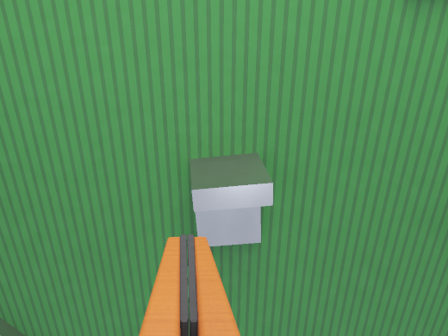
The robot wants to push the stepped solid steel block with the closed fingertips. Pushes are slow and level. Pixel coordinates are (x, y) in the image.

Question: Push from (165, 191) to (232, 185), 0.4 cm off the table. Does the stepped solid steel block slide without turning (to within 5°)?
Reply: Yes.
